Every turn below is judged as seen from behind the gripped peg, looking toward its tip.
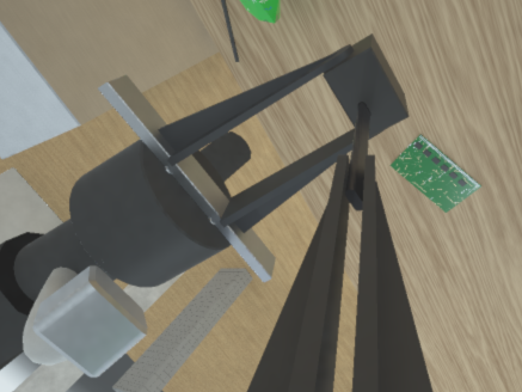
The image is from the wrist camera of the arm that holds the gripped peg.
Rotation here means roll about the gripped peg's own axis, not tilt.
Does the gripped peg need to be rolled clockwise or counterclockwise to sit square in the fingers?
clockwise

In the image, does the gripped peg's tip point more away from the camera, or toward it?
away

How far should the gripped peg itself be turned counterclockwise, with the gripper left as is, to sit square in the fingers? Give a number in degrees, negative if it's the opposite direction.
-29.5
